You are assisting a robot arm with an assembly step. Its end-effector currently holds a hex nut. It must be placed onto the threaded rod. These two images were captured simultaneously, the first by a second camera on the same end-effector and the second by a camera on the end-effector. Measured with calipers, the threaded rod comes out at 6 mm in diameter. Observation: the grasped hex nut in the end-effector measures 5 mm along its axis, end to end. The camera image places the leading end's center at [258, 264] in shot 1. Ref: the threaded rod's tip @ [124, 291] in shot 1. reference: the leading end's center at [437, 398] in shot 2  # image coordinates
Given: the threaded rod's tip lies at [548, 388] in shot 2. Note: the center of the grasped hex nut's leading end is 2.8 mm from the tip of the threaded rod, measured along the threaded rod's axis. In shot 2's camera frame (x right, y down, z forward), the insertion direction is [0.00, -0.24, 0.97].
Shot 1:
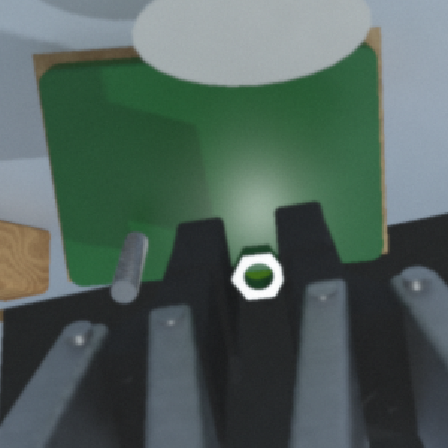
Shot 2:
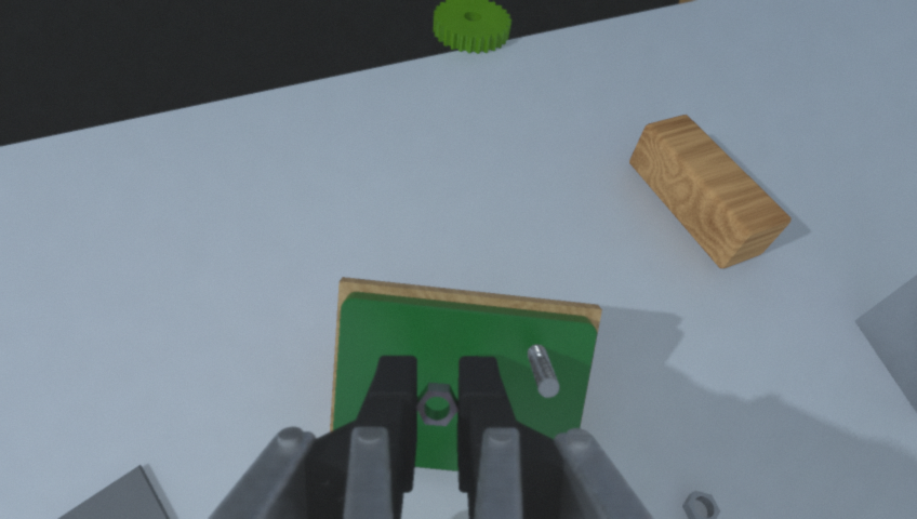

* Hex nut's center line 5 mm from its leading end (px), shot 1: [259, 276]
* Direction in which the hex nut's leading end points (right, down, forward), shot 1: [-0.06, -0.26, 0.96]
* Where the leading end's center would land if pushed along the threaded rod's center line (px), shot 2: [438, 393]
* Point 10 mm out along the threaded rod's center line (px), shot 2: [555, 406]
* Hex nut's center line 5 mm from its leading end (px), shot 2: [437, 408]
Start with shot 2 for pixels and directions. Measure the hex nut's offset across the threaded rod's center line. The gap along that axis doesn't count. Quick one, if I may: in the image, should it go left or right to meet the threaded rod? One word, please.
right
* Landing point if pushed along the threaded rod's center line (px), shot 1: [257, 258]
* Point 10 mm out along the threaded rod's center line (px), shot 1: [117, 317]
